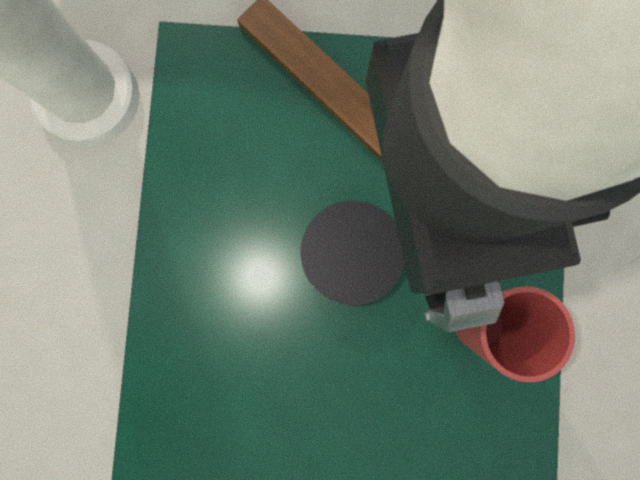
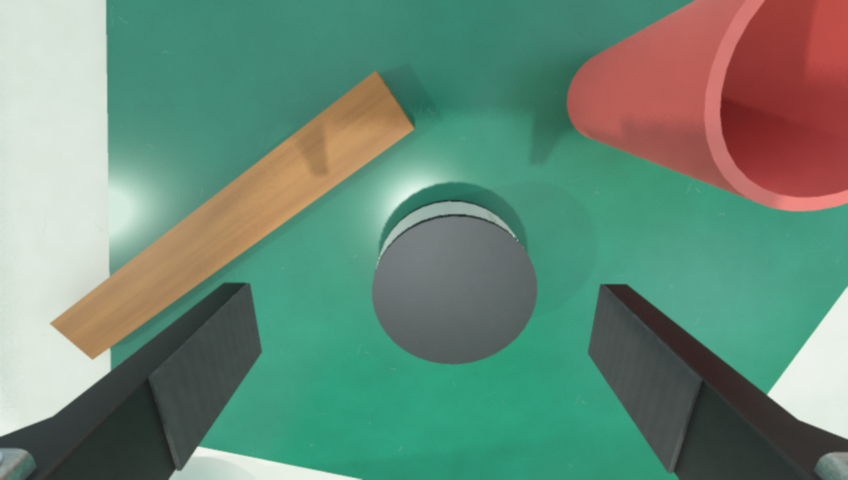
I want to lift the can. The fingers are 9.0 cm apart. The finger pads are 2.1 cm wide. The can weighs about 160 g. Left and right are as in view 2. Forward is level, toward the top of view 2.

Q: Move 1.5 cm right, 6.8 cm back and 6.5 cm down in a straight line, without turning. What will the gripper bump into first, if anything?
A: Nothing
